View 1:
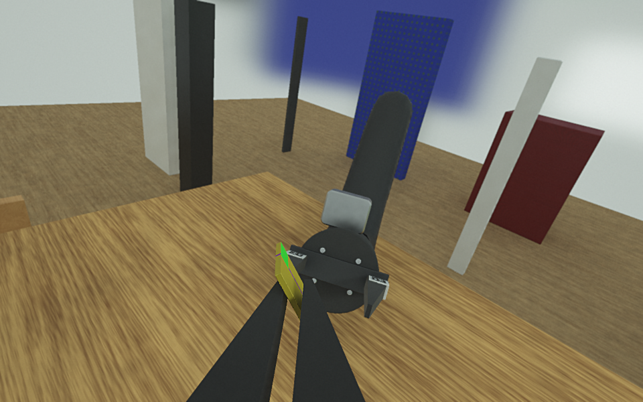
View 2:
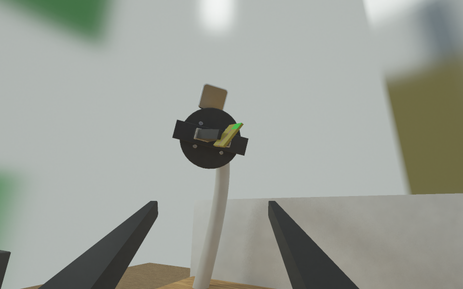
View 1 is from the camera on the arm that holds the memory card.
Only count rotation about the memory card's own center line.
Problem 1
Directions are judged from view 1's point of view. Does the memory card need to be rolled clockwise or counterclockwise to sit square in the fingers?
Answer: Clockwise
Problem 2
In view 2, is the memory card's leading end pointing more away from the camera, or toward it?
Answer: Toward
